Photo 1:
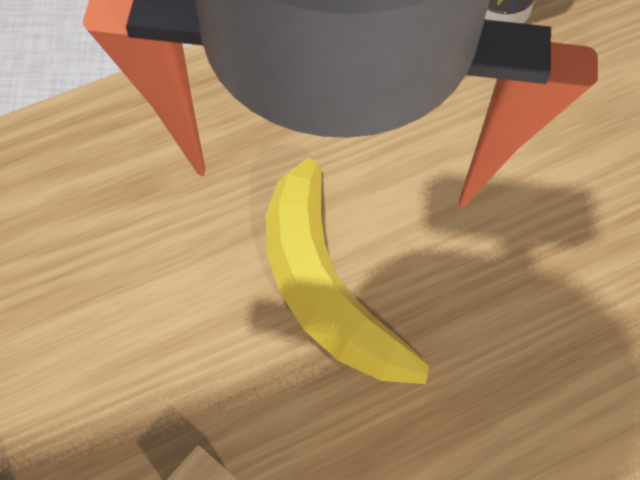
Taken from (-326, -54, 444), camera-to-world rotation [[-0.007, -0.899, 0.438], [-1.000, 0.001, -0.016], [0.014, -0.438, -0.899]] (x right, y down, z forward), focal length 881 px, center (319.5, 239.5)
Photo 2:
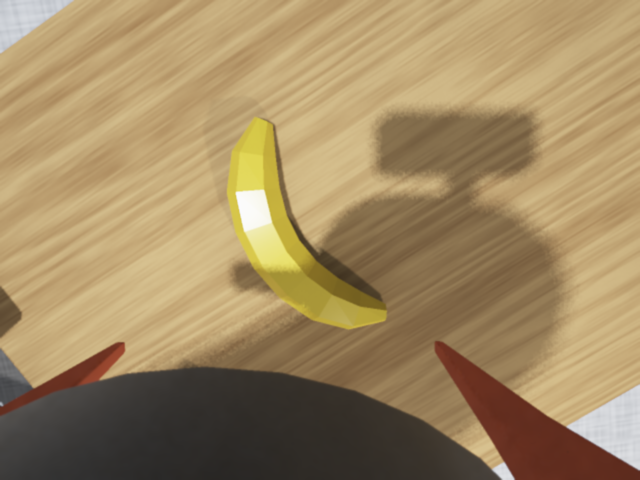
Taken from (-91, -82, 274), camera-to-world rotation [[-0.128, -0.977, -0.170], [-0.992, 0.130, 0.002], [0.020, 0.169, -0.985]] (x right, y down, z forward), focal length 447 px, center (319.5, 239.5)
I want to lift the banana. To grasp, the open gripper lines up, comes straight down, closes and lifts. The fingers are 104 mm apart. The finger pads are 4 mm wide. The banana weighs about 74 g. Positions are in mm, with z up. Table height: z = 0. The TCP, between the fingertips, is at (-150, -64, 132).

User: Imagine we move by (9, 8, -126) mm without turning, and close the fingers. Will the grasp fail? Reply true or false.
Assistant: false

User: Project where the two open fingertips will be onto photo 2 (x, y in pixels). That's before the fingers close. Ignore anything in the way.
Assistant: (193, 251) and (364, 251)

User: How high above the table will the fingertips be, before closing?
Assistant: 6 mm
